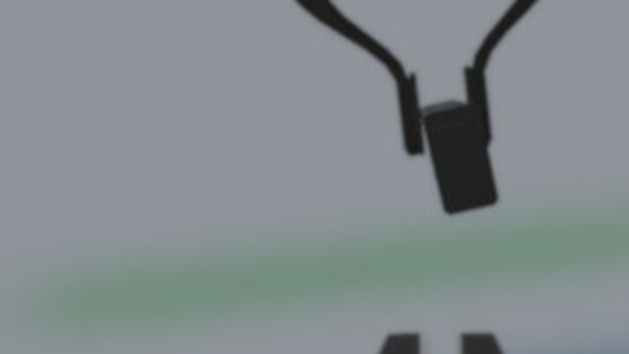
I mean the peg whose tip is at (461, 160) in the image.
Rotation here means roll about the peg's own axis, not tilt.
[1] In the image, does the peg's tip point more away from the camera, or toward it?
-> Toward
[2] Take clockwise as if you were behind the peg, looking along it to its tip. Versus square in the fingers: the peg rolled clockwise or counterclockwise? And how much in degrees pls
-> 5.9° clockwise
